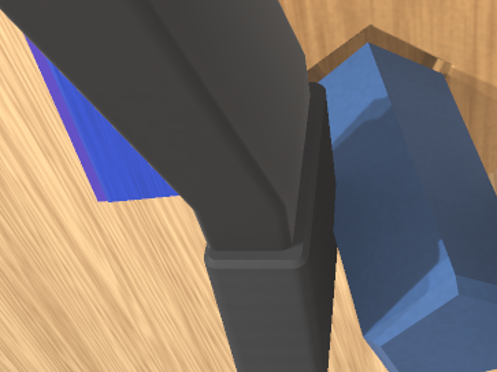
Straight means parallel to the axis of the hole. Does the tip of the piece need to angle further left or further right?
Further right
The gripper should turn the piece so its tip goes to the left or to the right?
So the tip goes to the right.
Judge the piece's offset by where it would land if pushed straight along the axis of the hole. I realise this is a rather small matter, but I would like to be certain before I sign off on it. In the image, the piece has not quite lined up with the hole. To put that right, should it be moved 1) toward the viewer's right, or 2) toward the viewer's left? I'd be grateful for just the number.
1
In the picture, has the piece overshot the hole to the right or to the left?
It has overshot to the left.
